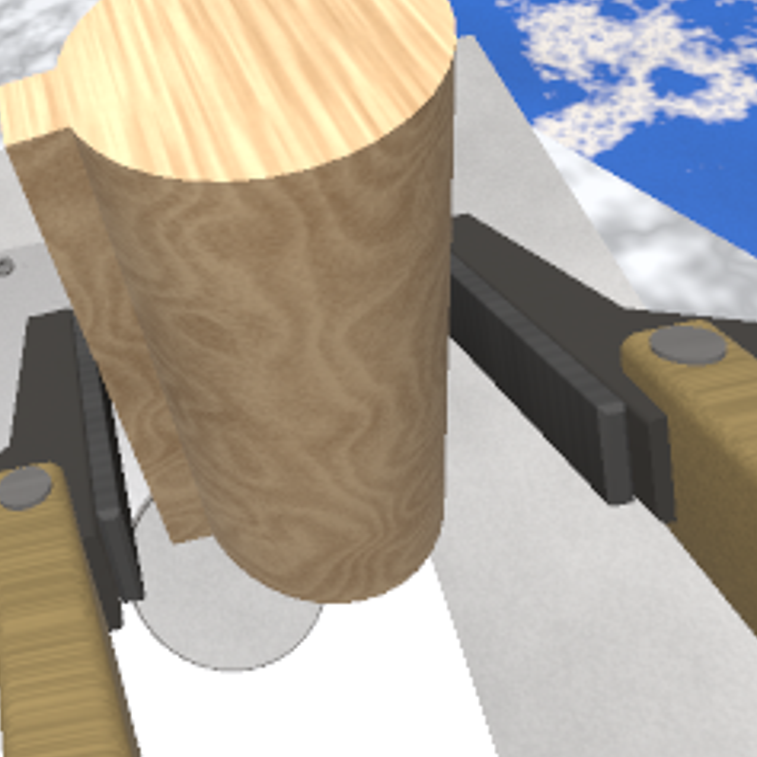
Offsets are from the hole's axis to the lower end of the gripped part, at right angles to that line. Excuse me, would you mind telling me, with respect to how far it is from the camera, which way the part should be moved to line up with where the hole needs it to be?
Farther from the camera
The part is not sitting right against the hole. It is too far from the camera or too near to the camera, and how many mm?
Too near to the camera, by 5 mm.
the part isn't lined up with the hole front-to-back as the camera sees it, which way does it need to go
back, away from the camera
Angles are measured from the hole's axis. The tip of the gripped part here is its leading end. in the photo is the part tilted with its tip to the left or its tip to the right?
left
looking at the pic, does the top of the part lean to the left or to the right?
right
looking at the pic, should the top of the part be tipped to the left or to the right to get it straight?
left
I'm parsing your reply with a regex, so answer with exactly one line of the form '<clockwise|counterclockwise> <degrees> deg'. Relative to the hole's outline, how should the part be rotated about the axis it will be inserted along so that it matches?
clockwise 6.7 deg
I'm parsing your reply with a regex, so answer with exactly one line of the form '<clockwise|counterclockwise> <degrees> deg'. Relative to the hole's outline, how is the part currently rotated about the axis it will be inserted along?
counterclockwise 6.7 deg
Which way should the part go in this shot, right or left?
It should go left.
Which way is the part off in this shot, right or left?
It's off to the right.
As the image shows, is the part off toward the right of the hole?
Yes
